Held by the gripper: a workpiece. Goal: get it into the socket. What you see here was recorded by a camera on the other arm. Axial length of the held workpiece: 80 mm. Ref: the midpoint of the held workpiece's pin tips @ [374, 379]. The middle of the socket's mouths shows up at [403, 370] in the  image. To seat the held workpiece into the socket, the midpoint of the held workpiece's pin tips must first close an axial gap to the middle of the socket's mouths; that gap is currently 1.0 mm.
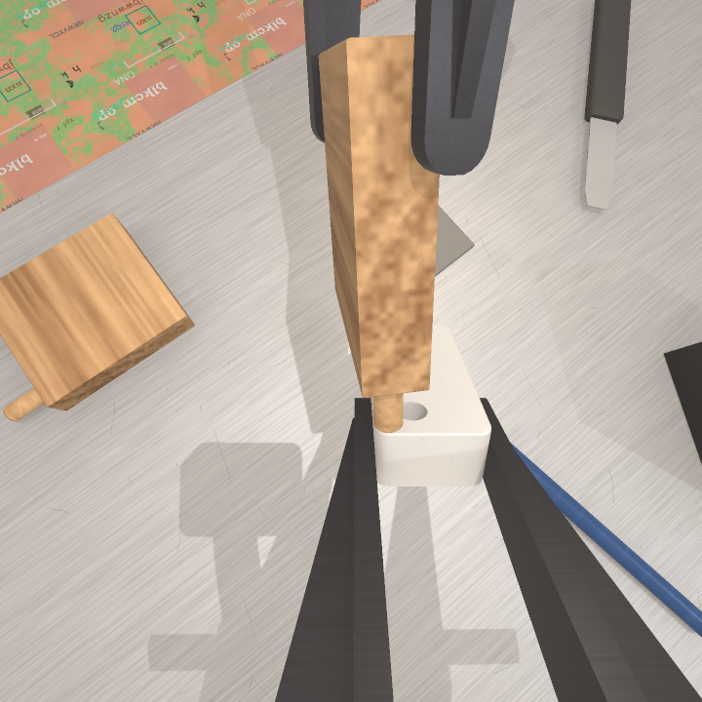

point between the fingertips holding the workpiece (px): [374, 154]
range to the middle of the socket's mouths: 14.0 cm
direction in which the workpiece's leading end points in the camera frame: [0.05, 0.86, 0.52]
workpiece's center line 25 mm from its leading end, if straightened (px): [376, 298]
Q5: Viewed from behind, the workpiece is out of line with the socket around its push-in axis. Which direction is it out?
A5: Counterclockwise
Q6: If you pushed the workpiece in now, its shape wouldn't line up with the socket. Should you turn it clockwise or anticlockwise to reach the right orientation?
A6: Turn it clockwise.
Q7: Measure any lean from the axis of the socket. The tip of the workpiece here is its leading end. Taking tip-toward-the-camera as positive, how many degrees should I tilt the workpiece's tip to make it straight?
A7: 2 degrees
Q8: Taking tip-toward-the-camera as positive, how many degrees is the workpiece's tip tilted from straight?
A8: -2 degrees
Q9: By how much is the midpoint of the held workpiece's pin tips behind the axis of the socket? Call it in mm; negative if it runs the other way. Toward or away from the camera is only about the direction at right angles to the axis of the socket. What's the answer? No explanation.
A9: -7.5
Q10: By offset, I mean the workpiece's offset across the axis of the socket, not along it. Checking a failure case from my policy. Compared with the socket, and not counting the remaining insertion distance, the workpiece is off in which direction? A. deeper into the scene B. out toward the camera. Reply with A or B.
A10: B
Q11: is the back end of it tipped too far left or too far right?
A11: left
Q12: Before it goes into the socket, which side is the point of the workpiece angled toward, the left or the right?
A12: It's angled toward the right.
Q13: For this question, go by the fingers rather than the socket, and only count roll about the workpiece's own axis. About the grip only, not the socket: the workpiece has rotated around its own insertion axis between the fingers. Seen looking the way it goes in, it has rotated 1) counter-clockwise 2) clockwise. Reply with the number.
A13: 2
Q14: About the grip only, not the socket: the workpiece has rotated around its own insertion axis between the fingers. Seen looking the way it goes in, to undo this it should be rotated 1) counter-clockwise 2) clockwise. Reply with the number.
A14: 1
